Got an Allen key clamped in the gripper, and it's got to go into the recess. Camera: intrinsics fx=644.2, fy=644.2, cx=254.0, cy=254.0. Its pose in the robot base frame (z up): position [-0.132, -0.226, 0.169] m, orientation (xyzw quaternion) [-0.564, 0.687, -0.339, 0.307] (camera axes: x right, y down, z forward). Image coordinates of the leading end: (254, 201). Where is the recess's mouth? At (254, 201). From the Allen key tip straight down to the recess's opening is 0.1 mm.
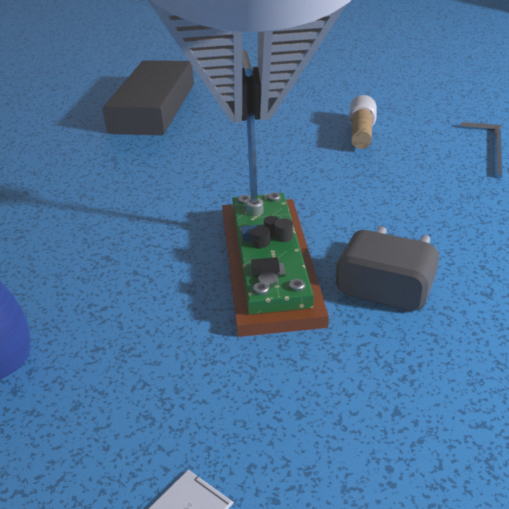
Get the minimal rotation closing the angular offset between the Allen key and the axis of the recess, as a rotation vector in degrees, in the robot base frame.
[0, 0, 0]

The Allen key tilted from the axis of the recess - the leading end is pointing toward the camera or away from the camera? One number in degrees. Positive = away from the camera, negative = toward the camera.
0

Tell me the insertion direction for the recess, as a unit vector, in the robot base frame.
[0.00, 0.00, -1.00]

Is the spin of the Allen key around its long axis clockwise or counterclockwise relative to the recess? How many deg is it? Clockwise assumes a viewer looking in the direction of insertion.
Hard to tell from this view: somewhere between 22° clockwise and 34° counterclockwise. I'd look again from closer, or from another side.

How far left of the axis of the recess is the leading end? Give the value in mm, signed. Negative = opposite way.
0.1

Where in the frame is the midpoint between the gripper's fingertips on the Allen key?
(249, 111)

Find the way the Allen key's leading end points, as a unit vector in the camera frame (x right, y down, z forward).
[0.04, 0.81, 0.58]

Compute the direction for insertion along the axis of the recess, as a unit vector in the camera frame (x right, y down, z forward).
[0.04, 0.81, 0.58]

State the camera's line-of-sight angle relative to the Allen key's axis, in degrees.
59°

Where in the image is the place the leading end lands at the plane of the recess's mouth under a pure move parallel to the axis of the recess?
(254, 201)
